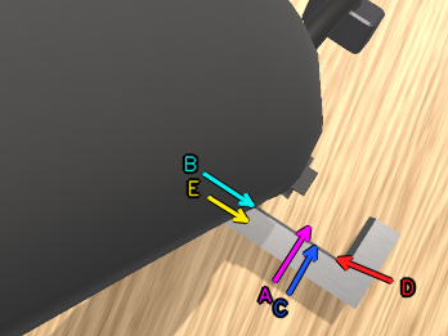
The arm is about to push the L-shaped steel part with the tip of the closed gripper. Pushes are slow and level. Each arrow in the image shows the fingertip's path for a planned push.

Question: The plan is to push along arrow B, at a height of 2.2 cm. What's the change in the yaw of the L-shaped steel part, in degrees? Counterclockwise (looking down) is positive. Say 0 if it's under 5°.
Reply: 0

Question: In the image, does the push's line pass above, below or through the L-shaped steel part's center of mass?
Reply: Through it

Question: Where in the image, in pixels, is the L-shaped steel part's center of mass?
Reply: [314, 248]

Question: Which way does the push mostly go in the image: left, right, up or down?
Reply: right

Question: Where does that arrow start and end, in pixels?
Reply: From [204, 174] to [251, 204]
